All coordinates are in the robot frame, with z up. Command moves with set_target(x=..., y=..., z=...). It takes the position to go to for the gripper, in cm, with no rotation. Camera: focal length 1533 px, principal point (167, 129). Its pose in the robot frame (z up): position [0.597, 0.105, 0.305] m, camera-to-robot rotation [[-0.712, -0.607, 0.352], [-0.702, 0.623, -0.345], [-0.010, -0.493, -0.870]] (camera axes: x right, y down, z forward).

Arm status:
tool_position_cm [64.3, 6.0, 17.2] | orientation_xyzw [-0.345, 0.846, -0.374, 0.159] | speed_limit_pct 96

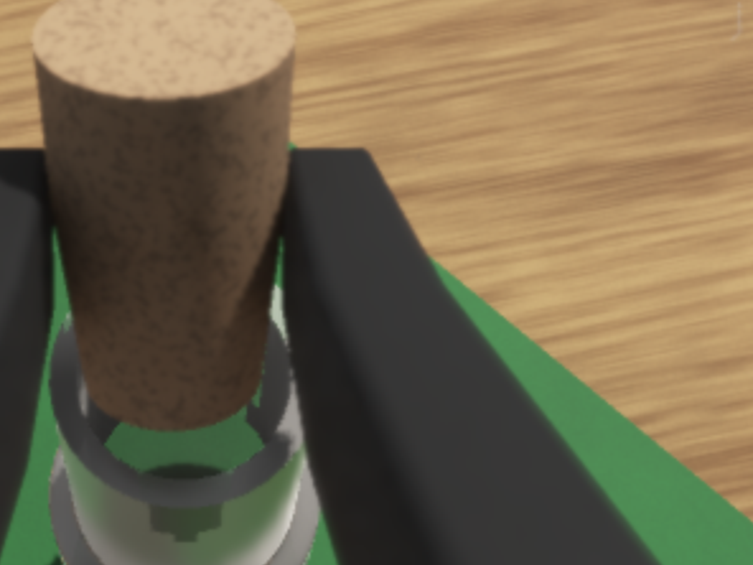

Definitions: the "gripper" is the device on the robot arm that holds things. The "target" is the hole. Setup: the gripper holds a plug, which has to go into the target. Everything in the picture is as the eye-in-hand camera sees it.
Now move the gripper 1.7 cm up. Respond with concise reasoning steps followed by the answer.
Now at [64.3, 6.0, 17.2]
Move by [0.0, 0.0, 1.7]
x: 64.3 + 0.0 = 64.3
y: 6.0 + 0.0 = 6.0
z: 17.2 + 1.7 = 18.9
Final answer: set_target(x=64.3, y=6.0, z=18.9)
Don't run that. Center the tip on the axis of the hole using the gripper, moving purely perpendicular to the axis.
set_target(x=64.3, y=5.8, z=17.2)
